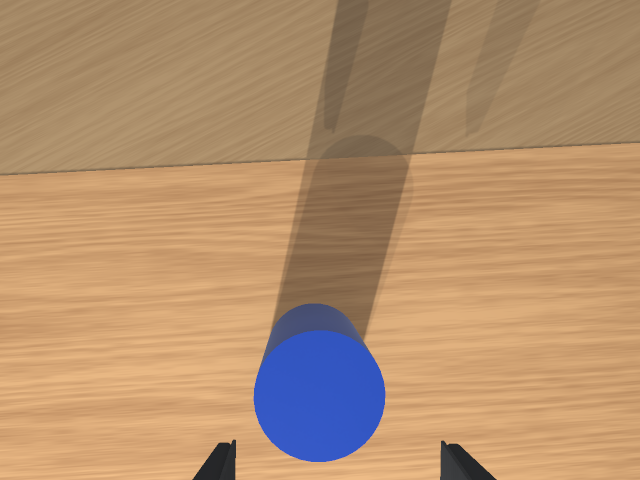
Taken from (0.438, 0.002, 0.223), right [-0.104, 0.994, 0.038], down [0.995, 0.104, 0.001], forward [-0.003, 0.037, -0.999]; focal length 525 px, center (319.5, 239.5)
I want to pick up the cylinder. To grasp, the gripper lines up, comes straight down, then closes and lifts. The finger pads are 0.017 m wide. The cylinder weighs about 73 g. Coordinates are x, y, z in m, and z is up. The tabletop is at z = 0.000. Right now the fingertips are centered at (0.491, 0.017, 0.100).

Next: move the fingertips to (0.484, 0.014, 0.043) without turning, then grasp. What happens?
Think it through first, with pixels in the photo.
Open fingertips: (250, 375) and (389, 376)
Their height above the table: 0.043 m
Way in: clear.
The fingers overlap it by 0.024 m from their tips.
Width at the pads: 0.038 m
Once gripped, the pads press on it head-on.
Weight: about 73 g
Center of mass: (316, 368), 0.000 m horizontally from the middle of where it's gripped
The pads can hold that.
Answer: It's held firmly, and lifts cleanly.
